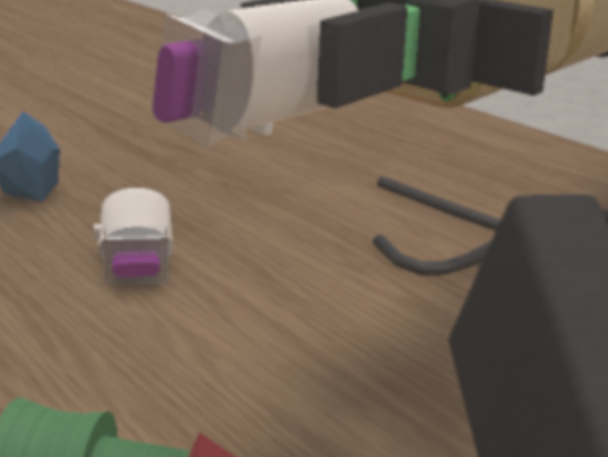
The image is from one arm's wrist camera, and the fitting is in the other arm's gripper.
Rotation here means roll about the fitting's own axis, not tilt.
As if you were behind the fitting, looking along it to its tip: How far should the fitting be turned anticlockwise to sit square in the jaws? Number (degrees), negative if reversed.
-7

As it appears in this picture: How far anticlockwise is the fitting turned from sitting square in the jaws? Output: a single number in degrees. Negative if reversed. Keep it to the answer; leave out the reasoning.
-7

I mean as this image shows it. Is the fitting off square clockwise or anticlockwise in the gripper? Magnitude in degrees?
7° clockwise
